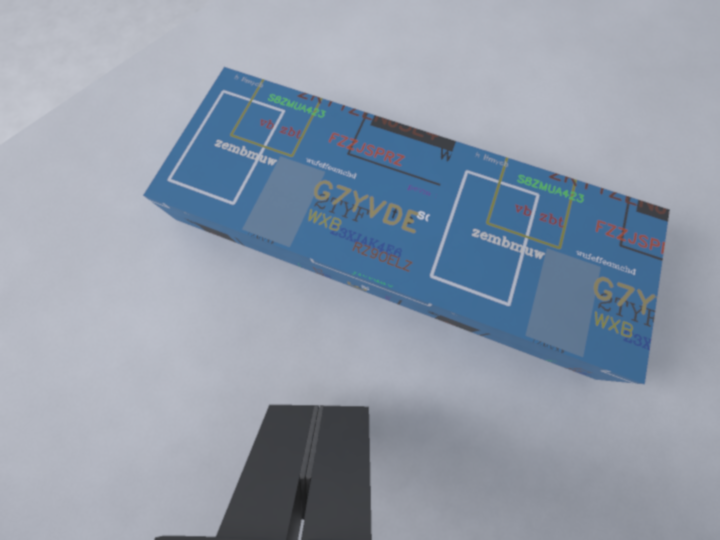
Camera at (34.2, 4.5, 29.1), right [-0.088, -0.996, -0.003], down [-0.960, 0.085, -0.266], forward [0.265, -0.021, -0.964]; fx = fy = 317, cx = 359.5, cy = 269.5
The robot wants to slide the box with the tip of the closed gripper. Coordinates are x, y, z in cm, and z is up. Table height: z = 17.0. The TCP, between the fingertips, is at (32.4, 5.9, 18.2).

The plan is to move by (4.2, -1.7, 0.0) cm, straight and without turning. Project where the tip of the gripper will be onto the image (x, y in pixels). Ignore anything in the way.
(360, 289)

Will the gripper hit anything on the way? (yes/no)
yes

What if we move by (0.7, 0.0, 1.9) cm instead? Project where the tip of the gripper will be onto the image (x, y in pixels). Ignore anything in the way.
(309, 408)
